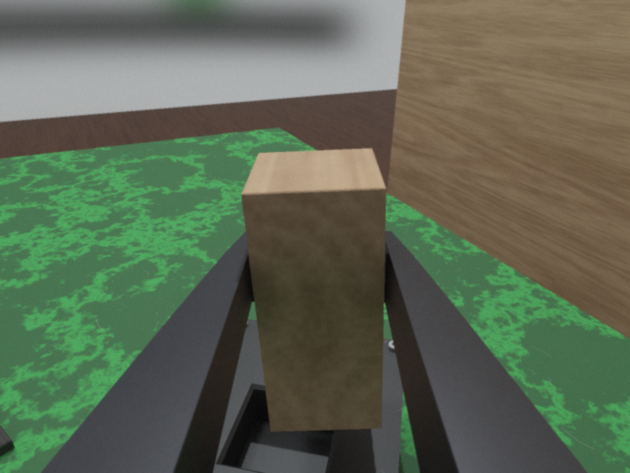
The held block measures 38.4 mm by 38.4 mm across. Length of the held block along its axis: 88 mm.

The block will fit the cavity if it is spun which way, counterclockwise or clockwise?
clockwise

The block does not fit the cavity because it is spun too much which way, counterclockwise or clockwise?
counterclockwise

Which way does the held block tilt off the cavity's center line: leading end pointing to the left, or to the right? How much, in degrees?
right, 4 deg

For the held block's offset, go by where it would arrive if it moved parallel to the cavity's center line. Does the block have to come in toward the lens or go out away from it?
out

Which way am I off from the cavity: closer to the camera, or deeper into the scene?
Closer to the camera.

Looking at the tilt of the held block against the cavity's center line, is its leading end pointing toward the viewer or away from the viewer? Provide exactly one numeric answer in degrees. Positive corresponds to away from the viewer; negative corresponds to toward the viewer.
-2

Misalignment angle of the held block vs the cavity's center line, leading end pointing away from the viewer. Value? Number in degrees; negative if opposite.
-2

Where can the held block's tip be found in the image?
[325, 390]

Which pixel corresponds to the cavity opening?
[284, 428]

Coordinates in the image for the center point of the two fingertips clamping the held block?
[319, 251]

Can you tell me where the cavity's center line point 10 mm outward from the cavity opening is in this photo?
[284, 411]

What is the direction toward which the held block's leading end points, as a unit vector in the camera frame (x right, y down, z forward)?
[0.04, 0.89, 0.45]

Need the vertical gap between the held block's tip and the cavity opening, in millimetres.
22.2 mm

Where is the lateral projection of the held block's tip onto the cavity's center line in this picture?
[284, 388]

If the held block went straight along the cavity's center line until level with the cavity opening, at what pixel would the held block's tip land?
[324, 430]

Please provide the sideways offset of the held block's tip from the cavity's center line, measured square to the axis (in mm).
16.0 mm
